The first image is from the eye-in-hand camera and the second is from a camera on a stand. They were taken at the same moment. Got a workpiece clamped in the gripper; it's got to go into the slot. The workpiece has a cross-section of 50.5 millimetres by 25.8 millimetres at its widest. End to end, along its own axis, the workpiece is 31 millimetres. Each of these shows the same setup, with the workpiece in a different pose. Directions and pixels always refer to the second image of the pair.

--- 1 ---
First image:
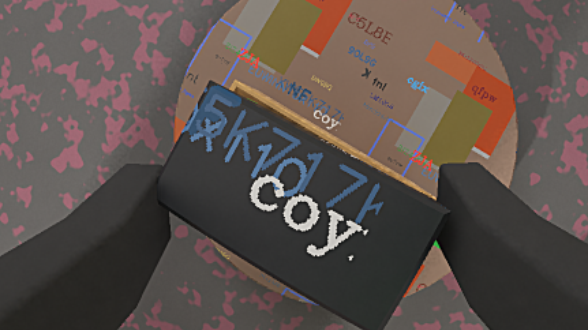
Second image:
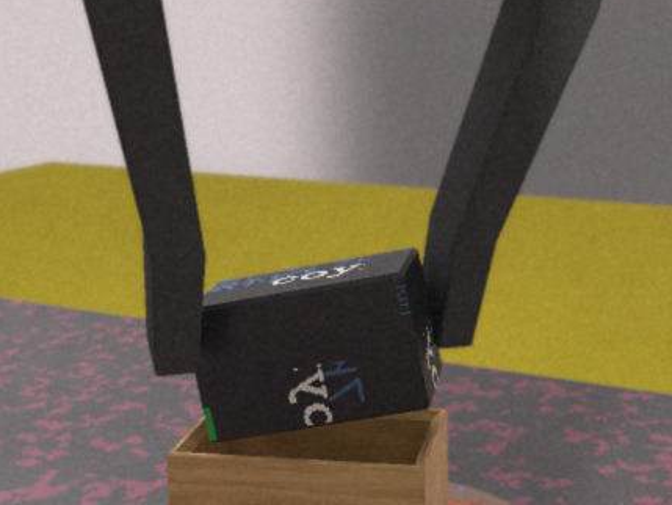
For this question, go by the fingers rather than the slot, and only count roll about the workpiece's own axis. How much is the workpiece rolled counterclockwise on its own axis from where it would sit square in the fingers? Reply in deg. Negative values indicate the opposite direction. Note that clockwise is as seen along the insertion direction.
-29
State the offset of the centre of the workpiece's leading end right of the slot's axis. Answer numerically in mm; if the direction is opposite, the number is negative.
4.3
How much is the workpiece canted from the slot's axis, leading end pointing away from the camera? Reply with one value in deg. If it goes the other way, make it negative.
-3
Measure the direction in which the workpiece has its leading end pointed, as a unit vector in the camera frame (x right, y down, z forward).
[0.20, 0.98, 0.09]
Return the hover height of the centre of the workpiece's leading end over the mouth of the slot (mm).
5.0

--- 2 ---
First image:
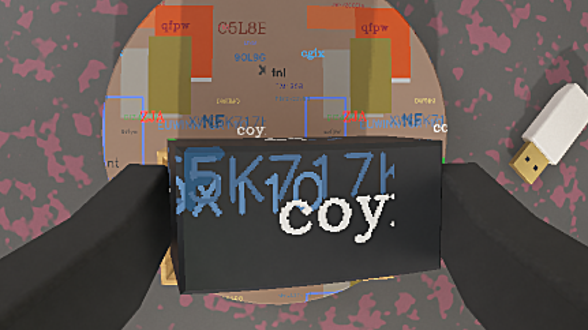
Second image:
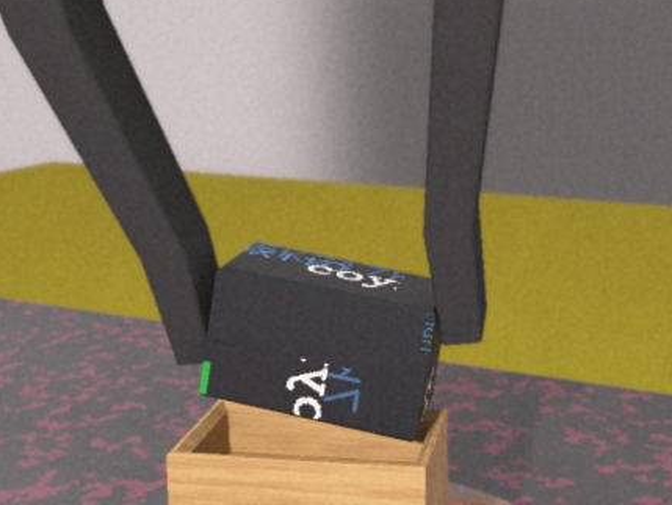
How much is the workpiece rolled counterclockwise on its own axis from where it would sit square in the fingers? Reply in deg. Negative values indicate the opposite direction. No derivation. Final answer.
0
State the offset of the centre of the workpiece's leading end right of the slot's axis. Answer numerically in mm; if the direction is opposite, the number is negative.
1.5
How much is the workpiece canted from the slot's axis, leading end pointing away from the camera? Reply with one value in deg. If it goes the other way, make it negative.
2
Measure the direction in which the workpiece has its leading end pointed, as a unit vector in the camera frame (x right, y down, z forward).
[-0.17, 0.98, 0.14]
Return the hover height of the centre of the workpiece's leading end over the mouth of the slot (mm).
4.6

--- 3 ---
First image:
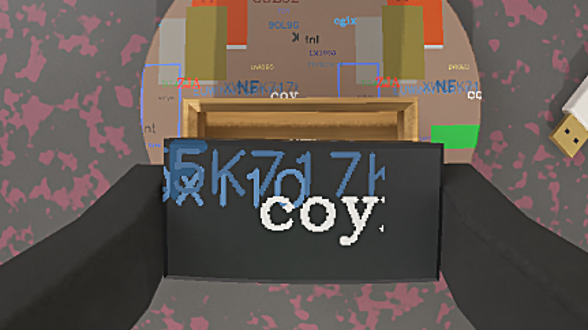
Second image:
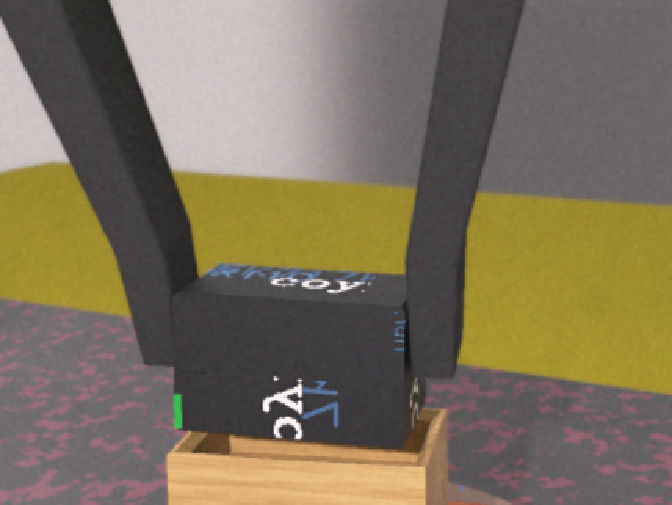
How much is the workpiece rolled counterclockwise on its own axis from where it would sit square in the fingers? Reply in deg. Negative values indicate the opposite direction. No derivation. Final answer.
-1
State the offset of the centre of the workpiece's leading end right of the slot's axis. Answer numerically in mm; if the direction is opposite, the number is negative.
-2.0
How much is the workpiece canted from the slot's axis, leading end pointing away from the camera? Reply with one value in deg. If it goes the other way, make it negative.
0
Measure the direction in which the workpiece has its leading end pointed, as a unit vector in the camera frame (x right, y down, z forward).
[-0.02, 0.99, 0.13]
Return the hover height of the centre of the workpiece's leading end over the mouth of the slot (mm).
5.5

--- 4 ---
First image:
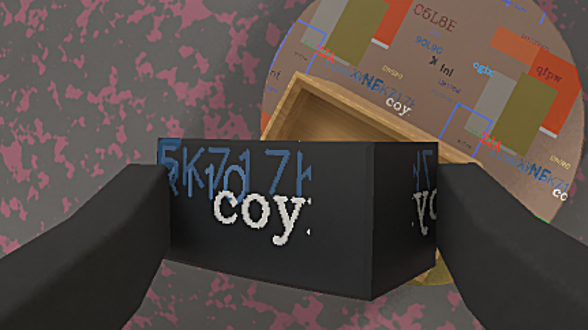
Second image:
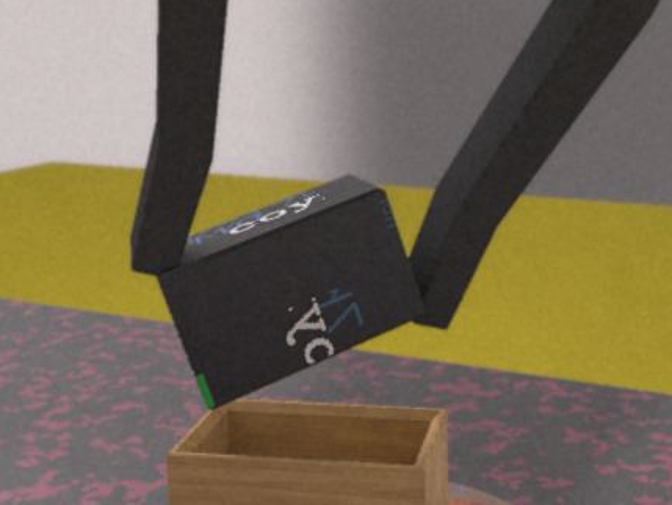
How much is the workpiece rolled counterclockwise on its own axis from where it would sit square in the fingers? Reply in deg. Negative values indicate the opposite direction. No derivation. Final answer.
-1
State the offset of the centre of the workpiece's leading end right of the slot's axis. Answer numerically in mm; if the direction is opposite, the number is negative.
-0.7
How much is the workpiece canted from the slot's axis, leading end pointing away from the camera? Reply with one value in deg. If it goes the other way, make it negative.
2
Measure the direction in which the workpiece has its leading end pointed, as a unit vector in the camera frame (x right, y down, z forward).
[0.30, 0.93, 0.19]
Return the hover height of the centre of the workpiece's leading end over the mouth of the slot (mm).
21.1

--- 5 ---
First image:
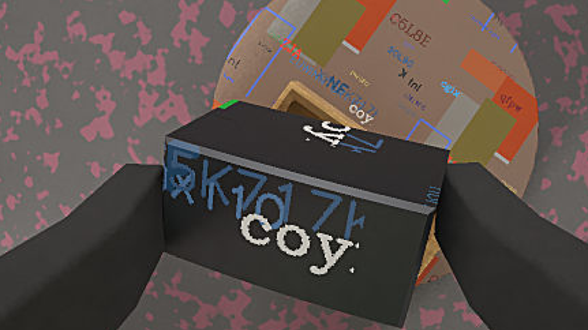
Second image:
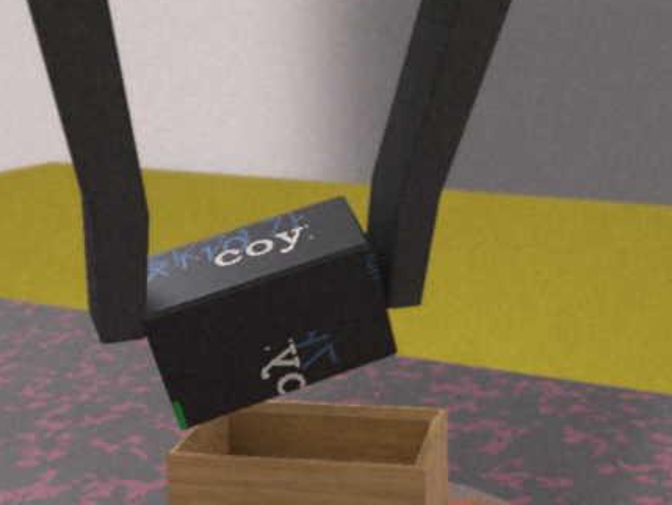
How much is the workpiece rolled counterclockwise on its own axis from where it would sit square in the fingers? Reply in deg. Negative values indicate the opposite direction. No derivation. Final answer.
-8
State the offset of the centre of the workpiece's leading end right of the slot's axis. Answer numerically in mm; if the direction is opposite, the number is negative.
-6.8
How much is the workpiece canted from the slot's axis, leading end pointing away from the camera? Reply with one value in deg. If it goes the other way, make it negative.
17
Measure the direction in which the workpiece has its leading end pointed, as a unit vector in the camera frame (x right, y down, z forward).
[0.17, 0.88, 0.43]
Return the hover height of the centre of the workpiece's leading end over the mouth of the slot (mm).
14.4

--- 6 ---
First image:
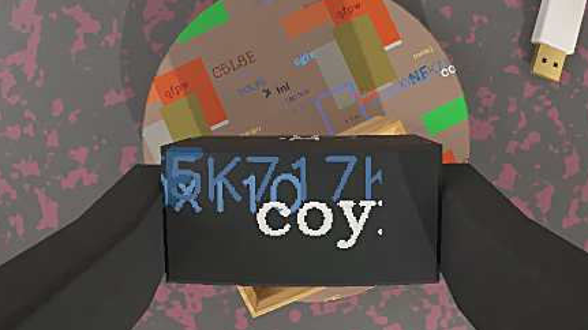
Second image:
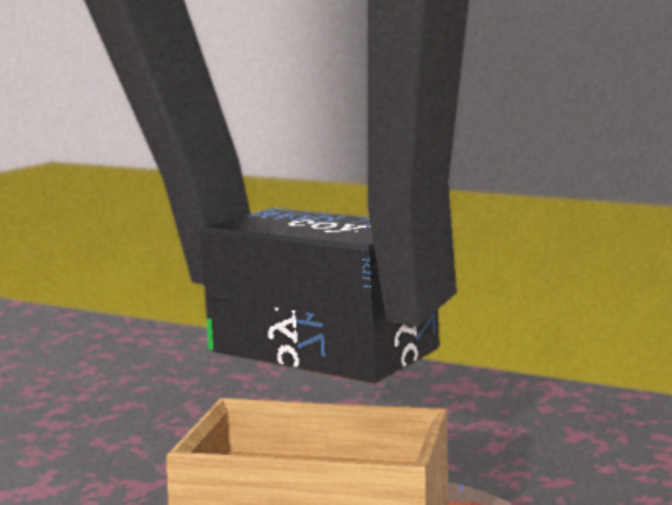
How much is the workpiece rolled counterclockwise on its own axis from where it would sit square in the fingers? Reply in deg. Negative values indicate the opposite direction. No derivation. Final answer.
0
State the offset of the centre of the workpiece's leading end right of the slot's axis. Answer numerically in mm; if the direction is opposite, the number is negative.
2.7
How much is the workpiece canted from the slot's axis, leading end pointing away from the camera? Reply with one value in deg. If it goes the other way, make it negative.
0
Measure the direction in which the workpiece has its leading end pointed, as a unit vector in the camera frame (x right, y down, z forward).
[0.04, 0.99, 0.12]
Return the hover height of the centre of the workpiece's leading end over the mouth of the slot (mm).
14.7
